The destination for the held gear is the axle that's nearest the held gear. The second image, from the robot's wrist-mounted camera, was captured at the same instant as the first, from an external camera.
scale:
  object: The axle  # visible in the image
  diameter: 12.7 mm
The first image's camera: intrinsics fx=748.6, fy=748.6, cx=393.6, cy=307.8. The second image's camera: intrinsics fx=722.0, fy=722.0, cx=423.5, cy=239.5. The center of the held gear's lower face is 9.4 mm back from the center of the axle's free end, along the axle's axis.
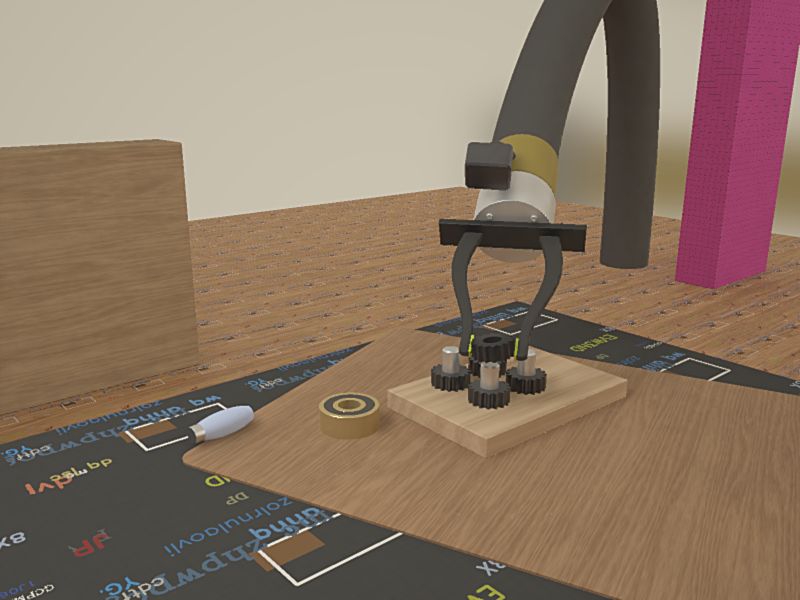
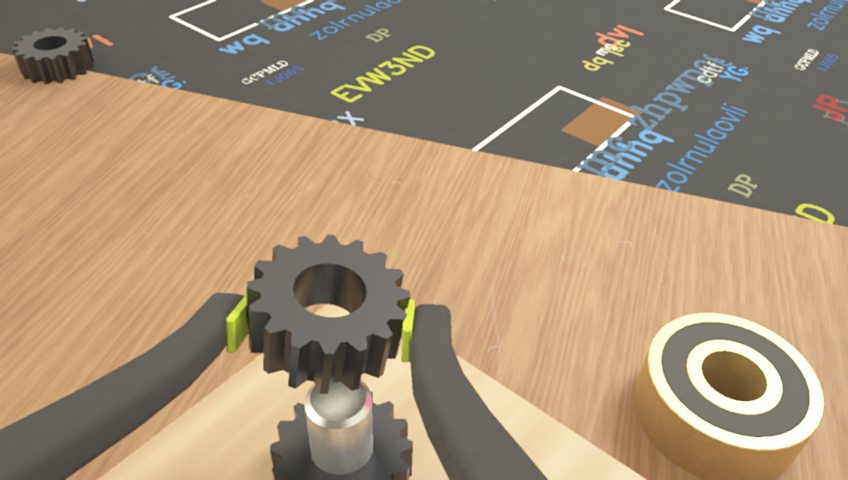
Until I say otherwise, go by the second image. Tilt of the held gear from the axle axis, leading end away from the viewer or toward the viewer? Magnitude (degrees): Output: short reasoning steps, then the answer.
If it were straight, the held gear would be seen about 41° from end-on
It's seen about 40° from end-on
Its tail end leans 41 - 40 = 1° toward the viewer, so its leading end points away from the viewer
Answer: away, 1 degree
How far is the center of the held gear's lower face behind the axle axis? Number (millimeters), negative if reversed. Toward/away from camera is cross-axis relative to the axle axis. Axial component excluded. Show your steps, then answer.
The second image: leading end at (325, 329), axle at (338, 397)
The first image: leading end at (493, 355), axle at (490, 363)
Let g be the gap along the axis, d the offset away from the second image's camera, and s the offset to the right in the second image
s ≈ -1.4 mm
In the second image it looks 12.6 mm out along the axis: 0.59 g + 0.81 d + 0.01 s = 12.6
In the first image it looks 5.6 mm out along the axis: 0.93 g - 0.36 d - 0.04 s = 5.6
Solving: g = 9.4 mm, d = 8.8 mm
Answer: 8.8
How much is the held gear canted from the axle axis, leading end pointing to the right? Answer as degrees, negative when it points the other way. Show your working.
Leading end at (325, 329)
10 mm back along its center line: (329, 293)
If it were straight, that would be at (321, 293)
The difference has a component of 7.9 px to the right
At about 5.64 px/mm, that's 7.9 / 5.64 = 1.4 mm
Its tail end leans asin(1.4 / 10) = 8° that way, so its leading end points to the left
Answer: -8
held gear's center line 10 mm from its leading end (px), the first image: (492, 341)
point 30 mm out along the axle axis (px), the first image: (491, 322)
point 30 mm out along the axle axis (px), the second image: (329, 285)
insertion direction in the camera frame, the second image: [-0.03, 0.74, 0.67]
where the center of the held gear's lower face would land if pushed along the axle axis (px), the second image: (327, 361)
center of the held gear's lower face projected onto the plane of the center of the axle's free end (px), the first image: (493, 368)
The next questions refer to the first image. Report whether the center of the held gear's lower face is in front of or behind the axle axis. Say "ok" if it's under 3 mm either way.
in front
